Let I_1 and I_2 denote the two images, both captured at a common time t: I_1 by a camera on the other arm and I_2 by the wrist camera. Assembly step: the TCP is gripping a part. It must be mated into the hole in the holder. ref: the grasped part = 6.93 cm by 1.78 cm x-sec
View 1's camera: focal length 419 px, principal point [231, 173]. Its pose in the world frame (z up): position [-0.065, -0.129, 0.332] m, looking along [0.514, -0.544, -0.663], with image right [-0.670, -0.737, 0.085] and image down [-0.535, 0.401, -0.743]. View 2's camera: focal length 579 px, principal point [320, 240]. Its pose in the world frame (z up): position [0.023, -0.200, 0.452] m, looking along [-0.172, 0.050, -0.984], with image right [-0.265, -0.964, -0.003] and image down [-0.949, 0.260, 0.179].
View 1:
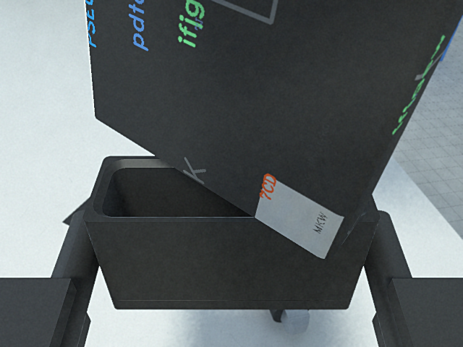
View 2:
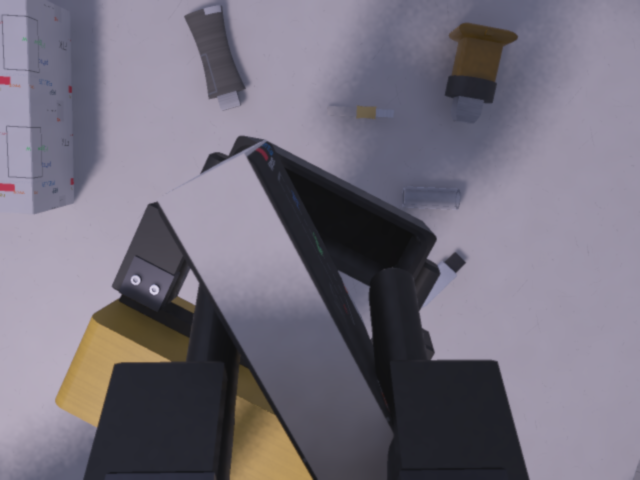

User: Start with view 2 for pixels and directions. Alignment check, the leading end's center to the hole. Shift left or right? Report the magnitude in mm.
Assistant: 8 mm right
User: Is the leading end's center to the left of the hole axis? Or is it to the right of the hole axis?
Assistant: Left
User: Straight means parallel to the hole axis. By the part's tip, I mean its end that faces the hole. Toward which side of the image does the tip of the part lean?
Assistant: Left
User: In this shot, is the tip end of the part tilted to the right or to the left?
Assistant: It's tilted to the left.
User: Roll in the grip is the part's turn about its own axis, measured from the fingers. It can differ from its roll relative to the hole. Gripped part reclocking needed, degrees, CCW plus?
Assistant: -27.1°
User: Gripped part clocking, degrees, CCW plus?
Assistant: +27.1°
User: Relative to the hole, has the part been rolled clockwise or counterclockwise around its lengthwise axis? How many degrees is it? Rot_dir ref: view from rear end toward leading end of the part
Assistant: 36.1° clockwise
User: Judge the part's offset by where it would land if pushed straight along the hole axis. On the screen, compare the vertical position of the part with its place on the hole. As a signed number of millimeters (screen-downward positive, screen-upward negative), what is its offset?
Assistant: +7 mm
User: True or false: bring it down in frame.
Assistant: False
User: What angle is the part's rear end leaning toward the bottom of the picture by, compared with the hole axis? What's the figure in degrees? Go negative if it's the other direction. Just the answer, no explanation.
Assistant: 3.1
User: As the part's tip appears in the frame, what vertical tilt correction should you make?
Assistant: Tip tilted down
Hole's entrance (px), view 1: [231, 186]
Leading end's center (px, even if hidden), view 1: [217, 163]
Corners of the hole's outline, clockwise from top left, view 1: [113, 162], [349, 162], [365, 212], [97, 212]
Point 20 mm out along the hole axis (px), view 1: [231, 128]
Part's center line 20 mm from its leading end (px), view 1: [228, 91]
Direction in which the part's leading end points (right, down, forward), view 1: [-0.14, 0.75, 0.65]
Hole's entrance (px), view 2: [321, 219]
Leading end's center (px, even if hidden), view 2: [294, 245]
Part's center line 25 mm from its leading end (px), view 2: [295, 263]
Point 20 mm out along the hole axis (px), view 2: [316, 225]
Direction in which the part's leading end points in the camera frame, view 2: [-0.05, -0.19, 0.98]
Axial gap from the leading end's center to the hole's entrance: 17 mm
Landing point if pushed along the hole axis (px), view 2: [300, 238]
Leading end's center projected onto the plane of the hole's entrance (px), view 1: [218, 210]
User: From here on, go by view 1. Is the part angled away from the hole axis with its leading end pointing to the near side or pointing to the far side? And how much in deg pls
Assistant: 0.5° to the near side
